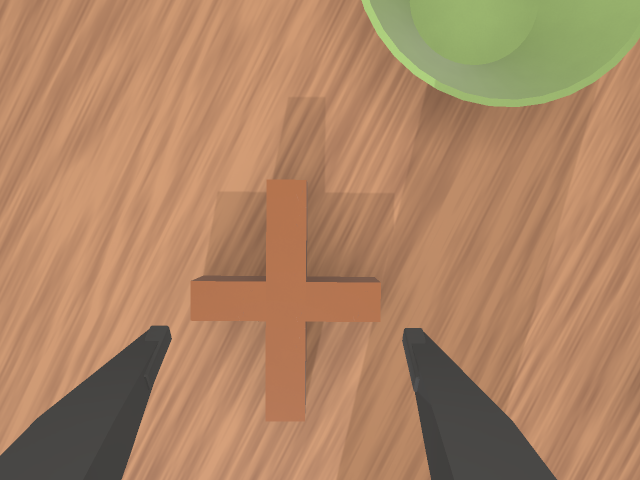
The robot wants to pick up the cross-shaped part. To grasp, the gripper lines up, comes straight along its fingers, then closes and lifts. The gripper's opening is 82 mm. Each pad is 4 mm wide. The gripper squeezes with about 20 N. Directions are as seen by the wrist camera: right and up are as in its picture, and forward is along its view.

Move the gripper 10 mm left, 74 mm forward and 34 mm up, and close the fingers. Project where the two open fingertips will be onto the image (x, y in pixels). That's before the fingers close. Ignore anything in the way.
(200, 237) and (355, 239)

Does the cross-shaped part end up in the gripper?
Yes
